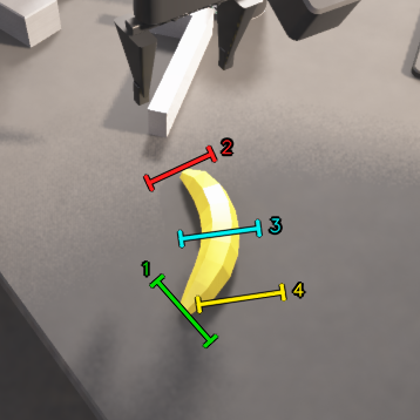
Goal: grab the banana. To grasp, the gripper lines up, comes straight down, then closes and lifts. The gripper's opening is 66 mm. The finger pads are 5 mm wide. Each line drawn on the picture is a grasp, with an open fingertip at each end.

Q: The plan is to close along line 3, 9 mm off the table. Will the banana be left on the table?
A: No
